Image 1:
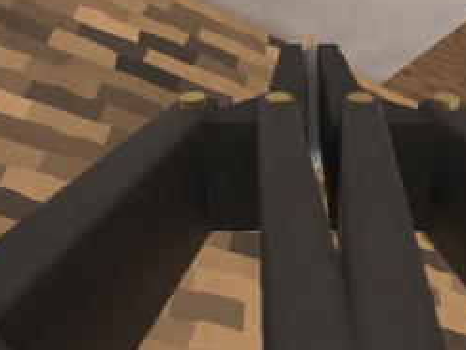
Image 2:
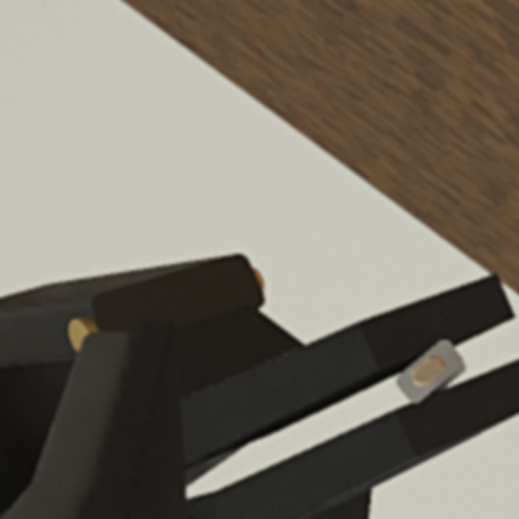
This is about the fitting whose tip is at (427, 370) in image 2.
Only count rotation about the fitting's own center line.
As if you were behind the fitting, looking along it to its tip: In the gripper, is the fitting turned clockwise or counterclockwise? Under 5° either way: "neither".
Clockwise

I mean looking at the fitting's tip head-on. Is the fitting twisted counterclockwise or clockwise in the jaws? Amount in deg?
Counterclockwise, 17°

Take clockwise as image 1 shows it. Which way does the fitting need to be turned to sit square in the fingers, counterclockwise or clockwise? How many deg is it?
Counterclockwise, 17°
